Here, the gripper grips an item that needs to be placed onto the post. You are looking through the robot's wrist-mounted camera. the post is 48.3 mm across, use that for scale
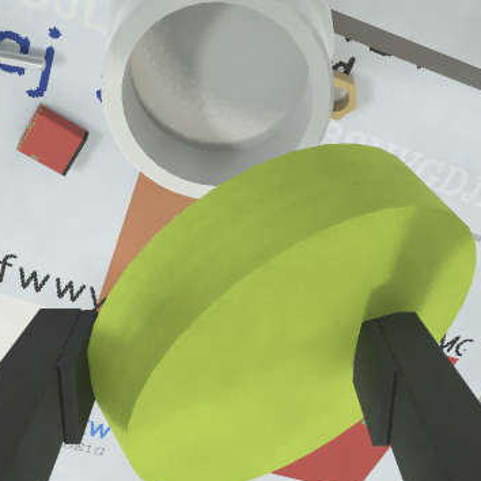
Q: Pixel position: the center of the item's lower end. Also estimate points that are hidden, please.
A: (263, 304)
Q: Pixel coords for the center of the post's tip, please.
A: (217, 101)
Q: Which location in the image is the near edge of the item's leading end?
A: (291, 150)
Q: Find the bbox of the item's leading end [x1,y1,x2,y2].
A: [85, 142, 420, 428]
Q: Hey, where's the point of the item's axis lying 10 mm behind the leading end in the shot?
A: (301, 356)
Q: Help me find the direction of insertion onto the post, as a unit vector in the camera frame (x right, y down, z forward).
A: [0.00, -0.69, 0.73]
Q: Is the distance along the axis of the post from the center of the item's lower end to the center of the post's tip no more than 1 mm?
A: No
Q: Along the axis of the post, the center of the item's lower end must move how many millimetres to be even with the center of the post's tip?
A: 69.1 mm
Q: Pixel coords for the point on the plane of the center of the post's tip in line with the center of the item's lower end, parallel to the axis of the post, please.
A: (254, 89)
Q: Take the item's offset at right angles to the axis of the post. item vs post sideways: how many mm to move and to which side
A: 7.5 mm, left
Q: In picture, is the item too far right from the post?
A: Yes
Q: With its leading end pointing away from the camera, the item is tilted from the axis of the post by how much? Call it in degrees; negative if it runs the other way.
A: -12
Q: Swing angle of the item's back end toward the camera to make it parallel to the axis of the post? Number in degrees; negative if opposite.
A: 12
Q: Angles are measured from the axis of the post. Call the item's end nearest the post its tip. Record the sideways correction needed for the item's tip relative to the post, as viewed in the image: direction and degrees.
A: Right, 29°
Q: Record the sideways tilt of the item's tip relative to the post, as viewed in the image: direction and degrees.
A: Left, 29°
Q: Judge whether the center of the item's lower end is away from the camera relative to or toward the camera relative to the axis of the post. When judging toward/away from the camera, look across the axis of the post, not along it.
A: Toward
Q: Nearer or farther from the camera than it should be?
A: nearer
